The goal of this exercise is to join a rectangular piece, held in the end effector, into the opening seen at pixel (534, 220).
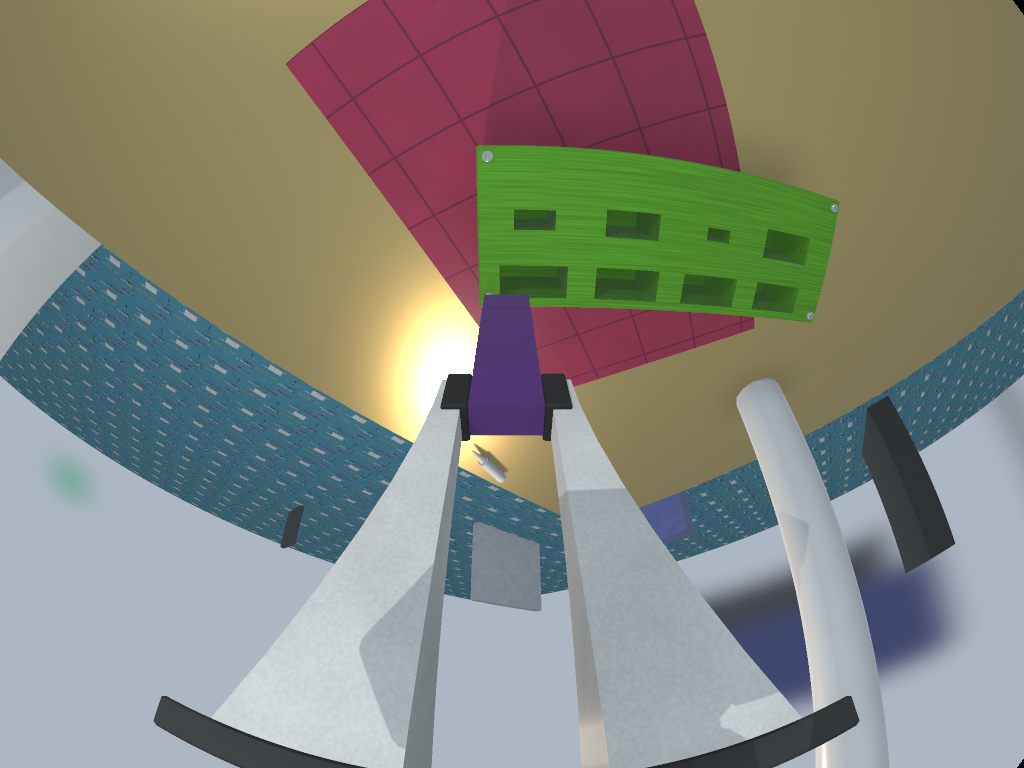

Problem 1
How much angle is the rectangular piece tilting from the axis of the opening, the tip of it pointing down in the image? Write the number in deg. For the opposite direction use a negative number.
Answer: 0
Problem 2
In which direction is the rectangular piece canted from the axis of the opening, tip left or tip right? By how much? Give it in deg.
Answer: 0 degrees
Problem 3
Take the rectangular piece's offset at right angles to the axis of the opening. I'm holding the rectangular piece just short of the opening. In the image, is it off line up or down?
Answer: down
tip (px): [506, 304]
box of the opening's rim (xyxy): [513, 209, 556, 230]
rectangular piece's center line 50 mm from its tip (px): [506, 352]
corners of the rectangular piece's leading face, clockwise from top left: [484, 294], [528, 294], [528, 314], [484, 314]
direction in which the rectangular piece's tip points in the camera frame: [0.00, -0.54, 0.84]
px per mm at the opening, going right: 2.0
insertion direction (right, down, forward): [0.00, -0.54, 0.84]
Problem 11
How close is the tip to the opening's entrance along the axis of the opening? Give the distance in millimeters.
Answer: Can't tell exactly from nearly end-on: about 20 to 41 mm. A side view would settle it.
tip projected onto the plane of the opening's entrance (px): [506, 289]
